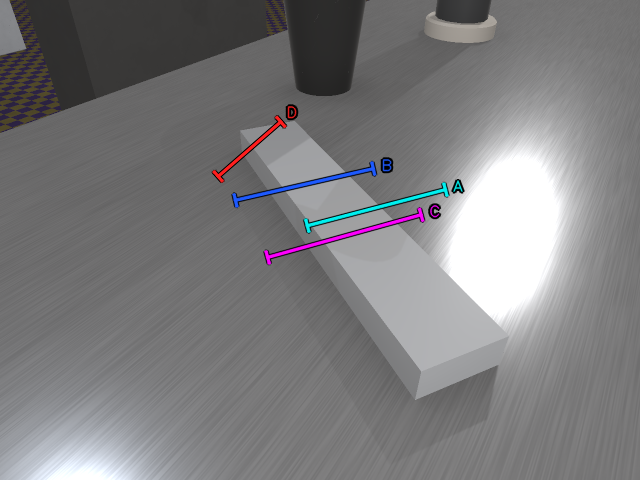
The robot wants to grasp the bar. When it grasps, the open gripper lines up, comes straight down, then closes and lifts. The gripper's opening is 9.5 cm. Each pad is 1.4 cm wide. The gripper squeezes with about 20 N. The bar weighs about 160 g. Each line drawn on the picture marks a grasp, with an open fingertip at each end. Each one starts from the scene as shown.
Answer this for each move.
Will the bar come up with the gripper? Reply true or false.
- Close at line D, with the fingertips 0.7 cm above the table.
false
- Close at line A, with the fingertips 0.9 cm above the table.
false
